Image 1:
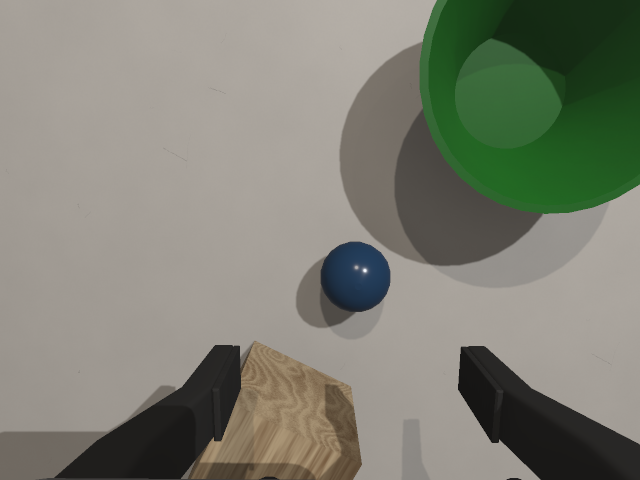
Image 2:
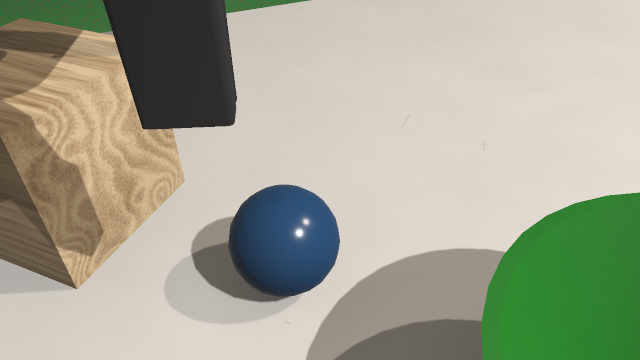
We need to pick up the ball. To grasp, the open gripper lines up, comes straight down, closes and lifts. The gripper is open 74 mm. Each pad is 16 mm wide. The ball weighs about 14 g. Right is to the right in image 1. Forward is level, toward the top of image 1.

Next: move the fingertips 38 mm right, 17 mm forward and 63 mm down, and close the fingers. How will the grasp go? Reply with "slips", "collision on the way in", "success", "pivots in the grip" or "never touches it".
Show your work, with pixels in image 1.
Open fingertips: (343, 271) and (493, 272)
Their height above the table: 22 mm
Way in: a finger hits the ball at (343, 282).
Answer: collision on the way in

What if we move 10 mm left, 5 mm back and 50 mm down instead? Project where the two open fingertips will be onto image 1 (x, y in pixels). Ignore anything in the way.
(241, 325) and (399, 326)
